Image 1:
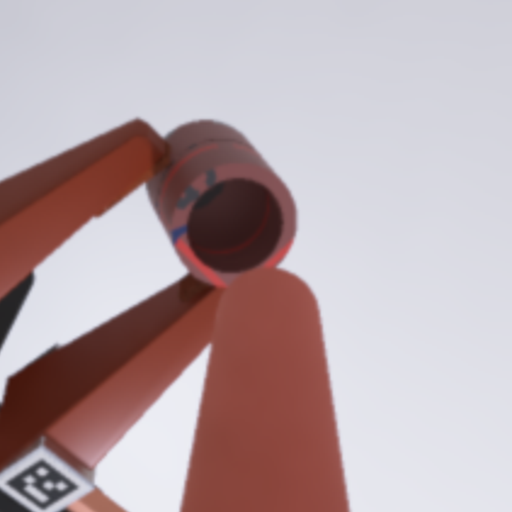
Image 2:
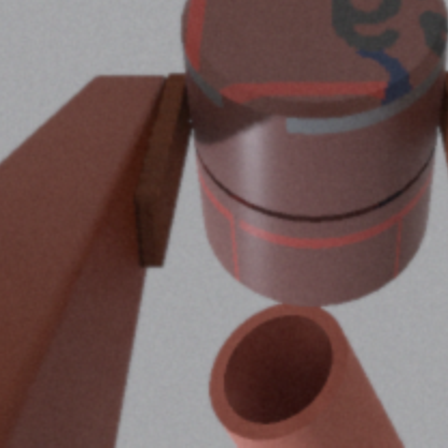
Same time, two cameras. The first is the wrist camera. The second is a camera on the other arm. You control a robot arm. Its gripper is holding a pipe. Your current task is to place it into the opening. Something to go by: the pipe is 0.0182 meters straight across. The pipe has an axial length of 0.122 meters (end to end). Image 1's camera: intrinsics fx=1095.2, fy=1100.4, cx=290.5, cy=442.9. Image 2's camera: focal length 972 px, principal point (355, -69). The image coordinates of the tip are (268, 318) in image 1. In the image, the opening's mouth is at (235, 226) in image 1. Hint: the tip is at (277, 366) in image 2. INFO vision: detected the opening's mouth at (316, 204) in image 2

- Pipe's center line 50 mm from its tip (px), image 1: (266, 417)
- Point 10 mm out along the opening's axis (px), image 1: (248, 246)
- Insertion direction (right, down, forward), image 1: [-0.28, -0.52, 0.81]
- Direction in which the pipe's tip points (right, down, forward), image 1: [-0.01, -0.37, 0.93]
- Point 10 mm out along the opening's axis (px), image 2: (316, 256)
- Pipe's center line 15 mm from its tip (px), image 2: (316, 429)
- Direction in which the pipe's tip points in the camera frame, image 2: [-0.30, -0.79, -0.53]
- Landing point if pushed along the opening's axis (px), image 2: (271, 242)
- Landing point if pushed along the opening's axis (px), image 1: (233, 260)
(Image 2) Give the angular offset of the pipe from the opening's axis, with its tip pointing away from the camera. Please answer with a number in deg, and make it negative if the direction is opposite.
6
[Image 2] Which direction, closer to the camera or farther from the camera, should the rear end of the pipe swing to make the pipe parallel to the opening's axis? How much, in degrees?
Farther, 6°
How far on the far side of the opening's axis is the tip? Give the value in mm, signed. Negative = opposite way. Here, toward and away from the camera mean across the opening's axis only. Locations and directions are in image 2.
-4.6
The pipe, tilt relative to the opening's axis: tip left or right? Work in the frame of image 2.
Left
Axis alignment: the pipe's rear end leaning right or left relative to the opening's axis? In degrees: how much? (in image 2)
Right, 18°
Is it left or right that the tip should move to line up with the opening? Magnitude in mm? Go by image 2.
Right, 5.0 mm
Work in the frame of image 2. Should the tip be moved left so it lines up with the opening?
No
